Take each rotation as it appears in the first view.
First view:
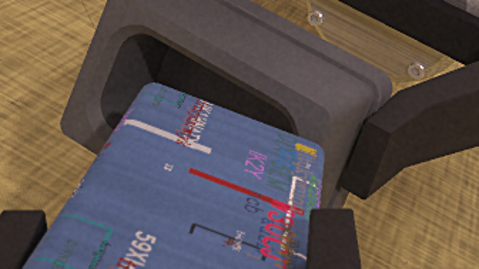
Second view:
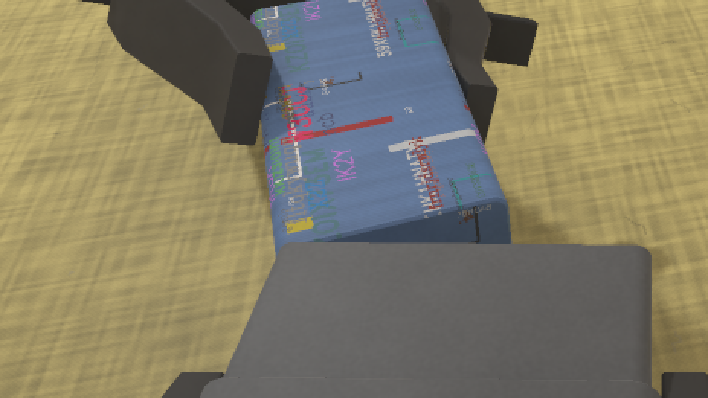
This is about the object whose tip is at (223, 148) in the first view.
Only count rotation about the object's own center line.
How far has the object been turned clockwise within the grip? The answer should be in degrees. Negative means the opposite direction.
+22

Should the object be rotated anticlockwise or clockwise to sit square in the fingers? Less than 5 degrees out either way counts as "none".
Anticlockwise
